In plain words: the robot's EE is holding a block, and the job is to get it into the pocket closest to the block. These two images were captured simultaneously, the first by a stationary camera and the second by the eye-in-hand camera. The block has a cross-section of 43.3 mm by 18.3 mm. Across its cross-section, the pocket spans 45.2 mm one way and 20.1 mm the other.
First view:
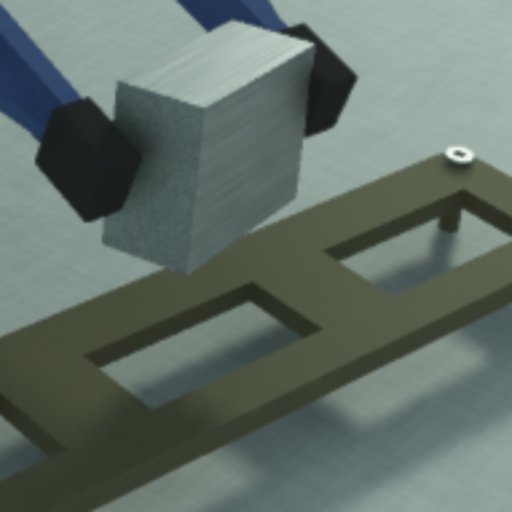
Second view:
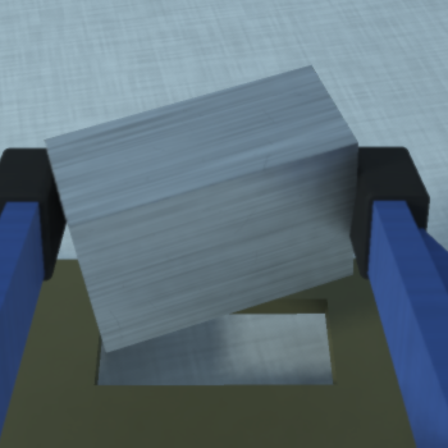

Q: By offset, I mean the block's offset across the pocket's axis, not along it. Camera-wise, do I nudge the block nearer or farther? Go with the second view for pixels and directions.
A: farther

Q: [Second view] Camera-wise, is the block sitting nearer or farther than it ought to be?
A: nearer

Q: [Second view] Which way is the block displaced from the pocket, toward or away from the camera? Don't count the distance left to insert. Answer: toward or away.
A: toward

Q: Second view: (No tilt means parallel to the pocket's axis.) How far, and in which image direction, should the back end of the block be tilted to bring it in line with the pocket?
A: 5° to the right

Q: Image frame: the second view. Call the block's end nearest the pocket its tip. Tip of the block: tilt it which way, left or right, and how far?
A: 5° to the left

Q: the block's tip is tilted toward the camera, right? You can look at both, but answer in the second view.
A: no

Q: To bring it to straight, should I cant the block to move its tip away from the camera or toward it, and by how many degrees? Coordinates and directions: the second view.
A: Tip toward the camera, 4°

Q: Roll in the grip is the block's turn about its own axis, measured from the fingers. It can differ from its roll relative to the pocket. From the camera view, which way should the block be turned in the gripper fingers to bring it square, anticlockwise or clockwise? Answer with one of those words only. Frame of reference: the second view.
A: clockwise

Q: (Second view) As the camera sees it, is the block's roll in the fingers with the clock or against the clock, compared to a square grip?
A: against the clock

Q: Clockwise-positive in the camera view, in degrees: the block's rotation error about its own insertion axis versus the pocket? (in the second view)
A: -17°

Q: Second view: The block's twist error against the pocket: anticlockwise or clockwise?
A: The twist error is anticlockwise.
